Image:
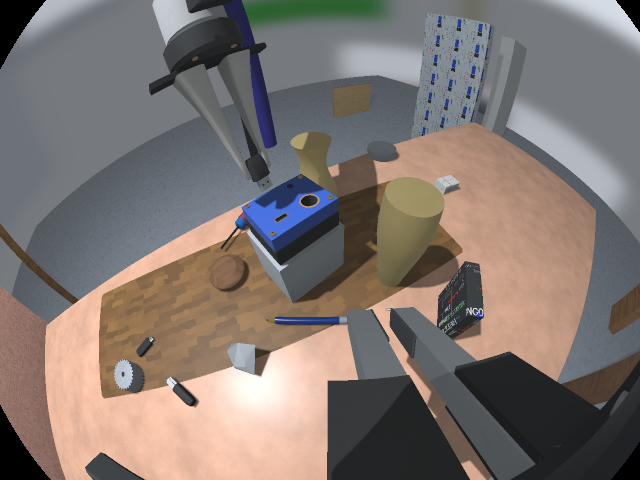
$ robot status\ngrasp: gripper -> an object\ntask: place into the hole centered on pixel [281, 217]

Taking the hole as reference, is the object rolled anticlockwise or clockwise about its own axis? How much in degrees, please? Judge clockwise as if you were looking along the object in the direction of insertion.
Unclear from this view: probably between 8.0° clockwise and 20.0° anticlockwise. A closer look or another angle would help.
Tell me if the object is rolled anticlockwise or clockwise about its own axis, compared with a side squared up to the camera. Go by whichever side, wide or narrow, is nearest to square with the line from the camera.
anticlockwise
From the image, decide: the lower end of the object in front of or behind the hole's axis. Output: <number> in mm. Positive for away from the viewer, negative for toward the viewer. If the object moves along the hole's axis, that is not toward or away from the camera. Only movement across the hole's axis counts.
16
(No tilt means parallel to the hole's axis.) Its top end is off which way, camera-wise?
Away from the camera.
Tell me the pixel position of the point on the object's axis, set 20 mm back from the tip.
[258, 169]
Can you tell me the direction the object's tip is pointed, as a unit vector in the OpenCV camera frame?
[0.31, 0.75, 0.58]
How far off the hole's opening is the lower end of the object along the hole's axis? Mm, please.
27 mm
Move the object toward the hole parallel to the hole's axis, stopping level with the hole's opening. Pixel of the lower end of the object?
[272, 208]
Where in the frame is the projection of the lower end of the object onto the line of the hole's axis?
[276, 196]
